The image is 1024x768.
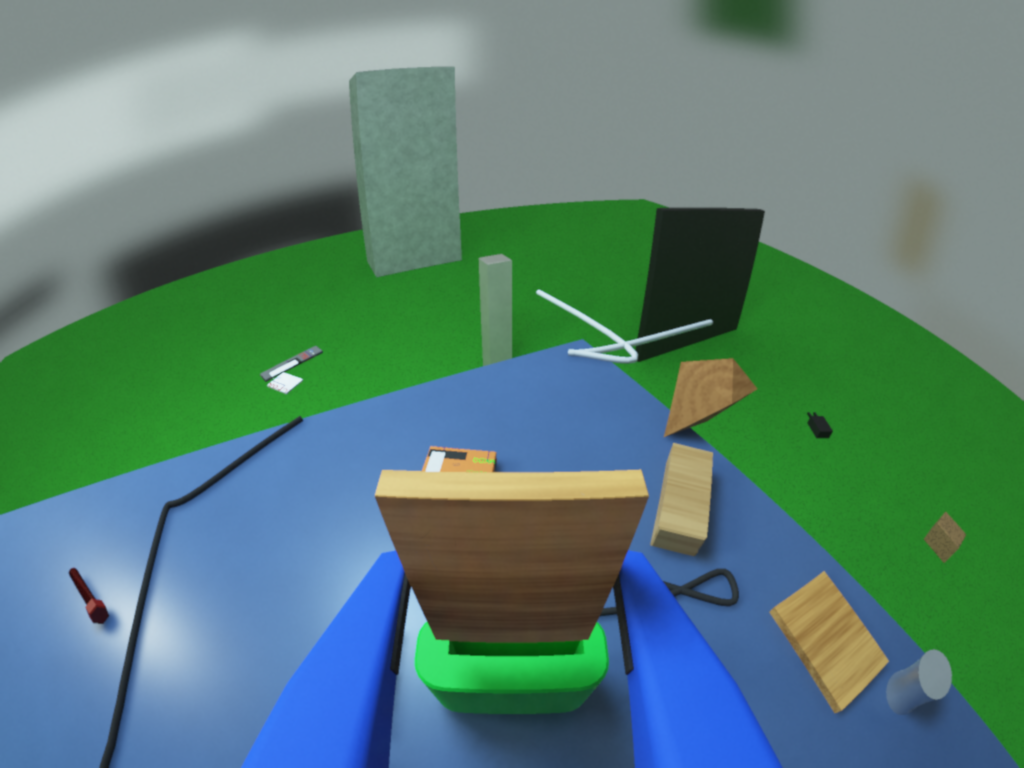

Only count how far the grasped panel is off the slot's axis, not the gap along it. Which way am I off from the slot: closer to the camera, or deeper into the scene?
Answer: Closer to the camera.
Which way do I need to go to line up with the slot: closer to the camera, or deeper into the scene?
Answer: Deeper into the scene.
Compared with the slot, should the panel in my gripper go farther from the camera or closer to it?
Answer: It should go farther from the camera.
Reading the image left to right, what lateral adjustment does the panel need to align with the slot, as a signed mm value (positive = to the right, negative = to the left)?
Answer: +1.6 mm
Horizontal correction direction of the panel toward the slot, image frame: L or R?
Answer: R
